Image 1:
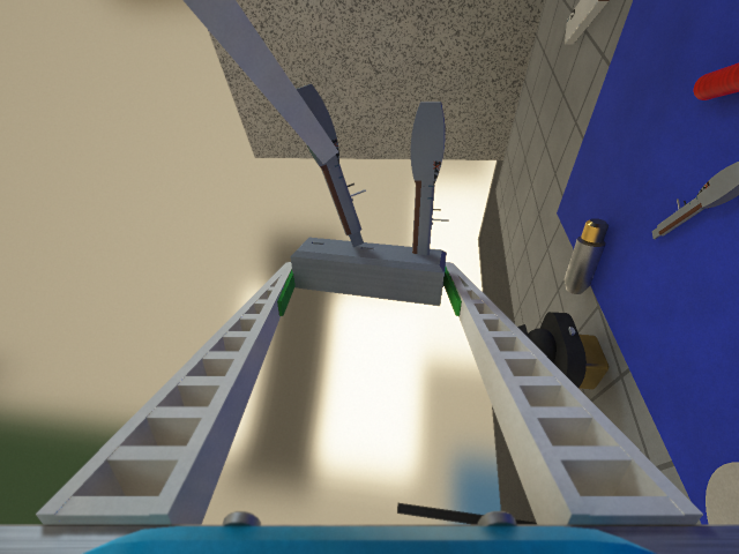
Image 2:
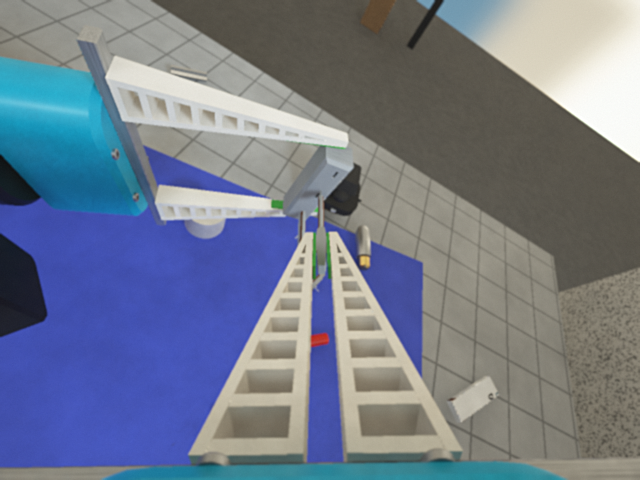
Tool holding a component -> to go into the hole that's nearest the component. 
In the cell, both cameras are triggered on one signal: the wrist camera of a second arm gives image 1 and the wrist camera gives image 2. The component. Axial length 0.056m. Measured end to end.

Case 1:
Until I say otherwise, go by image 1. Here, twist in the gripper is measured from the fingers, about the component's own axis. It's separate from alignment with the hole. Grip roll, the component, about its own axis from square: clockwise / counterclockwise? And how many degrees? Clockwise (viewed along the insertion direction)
Can't tell exactly from this view: somewhere between 12° clockwise and 19° counterclockwise. A closer look or another angle would help.
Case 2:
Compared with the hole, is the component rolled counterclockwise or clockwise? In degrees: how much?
Hard to tell from this view: somewhere between 16° counterclockwise and 47° counterclockwise. I'd look again from closer, or from another side.
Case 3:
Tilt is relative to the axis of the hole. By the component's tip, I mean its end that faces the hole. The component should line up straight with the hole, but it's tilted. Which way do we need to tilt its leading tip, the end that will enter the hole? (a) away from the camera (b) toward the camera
b
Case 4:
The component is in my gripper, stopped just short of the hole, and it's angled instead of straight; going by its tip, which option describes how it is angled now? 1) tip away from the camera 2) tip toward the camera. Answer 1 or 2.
1
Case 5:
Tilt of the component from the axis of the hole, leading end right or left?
right
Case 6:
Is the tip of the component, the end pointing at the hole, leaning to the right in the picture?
Yes
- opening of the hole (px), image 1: (367, 248)
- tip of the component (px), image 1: (358, 244)
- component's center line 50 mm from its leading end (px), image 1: (310, 109)
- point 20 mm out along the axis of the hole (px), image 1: (366, 197)
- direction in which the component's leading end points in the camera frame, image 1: [0.28, 0.79, 0.54]
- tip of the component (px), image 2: (320, 193)
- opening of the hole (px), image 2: (317, 195)
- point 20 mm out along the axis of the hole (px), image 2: (317, 225)
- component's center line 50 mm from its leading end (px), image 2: (321, 258)
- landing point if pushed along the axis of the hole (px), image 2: (320, 192)
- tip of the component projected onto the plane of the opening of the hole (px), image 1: (358, 246)
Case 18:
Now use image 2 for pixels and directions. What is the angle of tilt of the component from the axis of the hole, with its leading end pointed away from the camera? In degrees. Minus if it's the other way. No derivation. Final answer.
16
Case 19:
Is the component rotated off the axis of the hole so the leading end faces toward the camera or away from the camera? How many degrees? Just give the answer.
away, 16°
